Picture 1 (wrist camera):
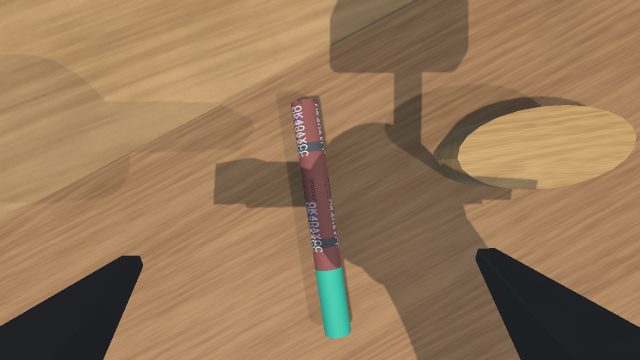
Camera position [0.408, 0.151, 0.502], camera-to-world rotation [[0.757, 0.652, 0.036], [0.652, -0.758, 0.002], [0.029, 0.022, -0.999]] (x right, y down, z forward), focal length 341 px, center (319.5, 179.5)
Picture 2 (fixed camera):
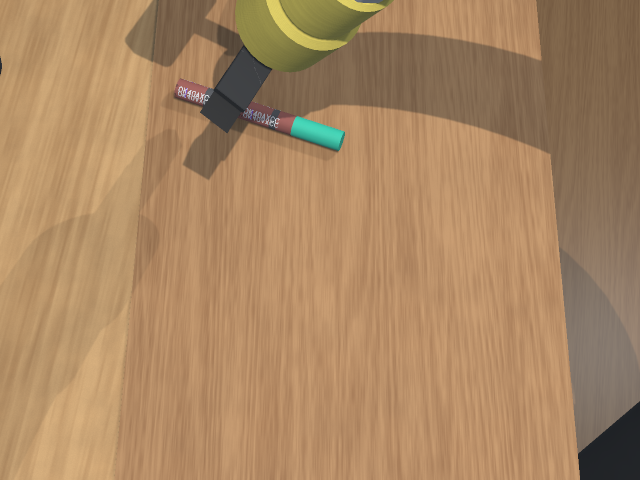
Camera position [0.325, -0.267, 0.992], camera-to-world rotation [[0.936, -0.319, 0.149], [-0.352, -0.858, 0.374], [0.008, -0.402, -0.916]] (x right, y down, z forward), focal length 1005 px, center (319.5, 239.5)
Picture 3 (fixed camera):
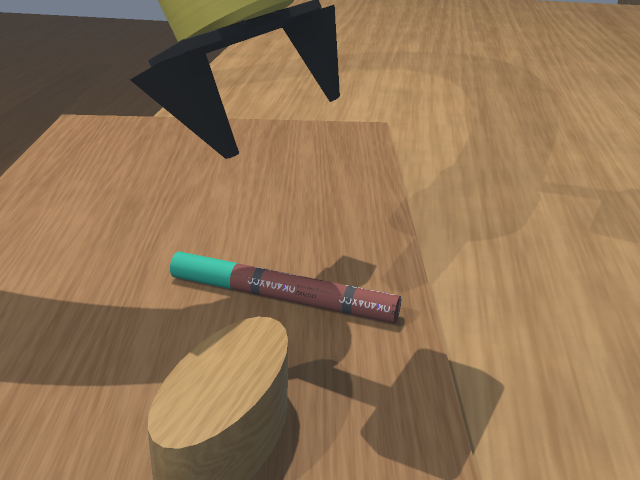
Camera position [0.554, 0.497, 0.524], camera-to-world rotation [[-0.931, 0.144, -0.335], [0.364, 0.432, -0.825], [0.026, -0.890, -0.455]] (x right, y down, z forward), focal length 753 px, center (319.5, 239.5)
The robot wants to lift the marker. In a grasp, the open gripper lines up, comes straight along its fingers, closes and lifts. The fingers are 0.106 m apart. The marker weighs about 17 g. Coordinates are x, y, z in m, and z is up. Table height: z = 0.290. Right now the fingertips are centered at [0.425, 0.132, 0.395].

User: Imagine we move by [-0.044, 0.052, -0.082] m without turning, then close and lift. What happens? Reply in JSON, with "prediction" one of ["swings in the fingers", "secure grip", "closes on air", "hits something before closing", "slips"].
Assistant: {"prediction": "closes on air"}

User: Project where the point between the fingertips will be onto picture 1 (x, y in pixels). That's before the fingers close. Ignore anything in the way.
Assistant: [312, 97]

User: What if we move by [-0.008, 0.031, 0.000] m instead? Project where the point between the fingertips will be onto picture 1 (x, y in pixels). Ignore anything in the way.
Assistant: [357, 165]

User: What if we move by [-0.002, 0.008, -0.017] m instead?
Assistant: [321, 224]
